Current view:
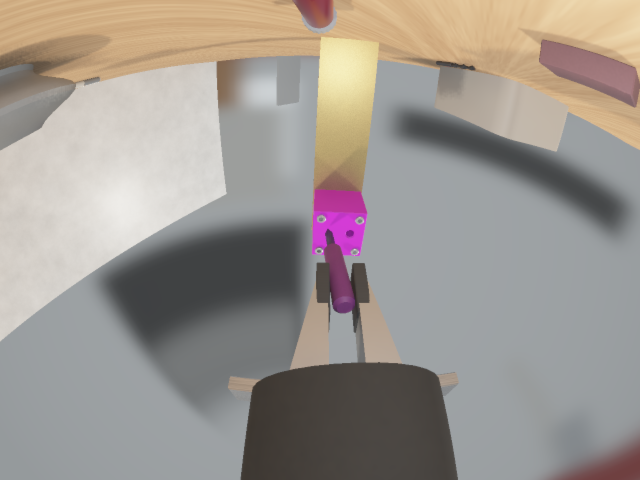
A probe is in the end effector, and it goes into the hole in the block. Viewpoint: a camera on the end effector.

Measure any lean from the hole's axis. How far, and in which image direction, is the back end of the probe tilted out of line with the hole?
5° to the right
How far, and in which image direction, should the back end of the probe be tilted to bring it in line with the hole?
5° to the left
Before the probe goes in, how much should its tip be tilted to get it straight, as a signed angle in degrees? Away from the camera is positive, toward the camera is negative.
-7°
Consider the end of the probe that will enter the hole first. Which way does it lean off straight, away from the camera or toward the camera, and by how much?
Away from the camera, 7°
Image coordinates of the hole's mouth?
[350, 234]
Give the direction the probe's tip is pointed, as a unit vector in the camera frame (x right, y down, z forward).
[-0.07, -0.47, 0.88]
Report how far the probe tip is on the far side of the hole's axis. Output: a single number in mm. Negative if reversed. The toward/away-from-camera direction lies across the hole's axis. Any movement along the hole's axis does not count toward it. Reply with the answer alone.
-8.6
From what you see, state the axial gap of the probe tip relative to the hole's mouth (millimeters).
1.9
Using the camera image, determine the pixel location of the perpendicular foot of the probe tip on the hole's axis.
[350, 235]
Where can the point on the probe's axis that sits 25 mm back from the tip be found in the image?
[331, 245]
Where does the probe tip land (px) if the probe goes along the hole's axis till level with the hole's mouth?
[327, 227]
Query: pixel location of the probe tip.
[327, 228]
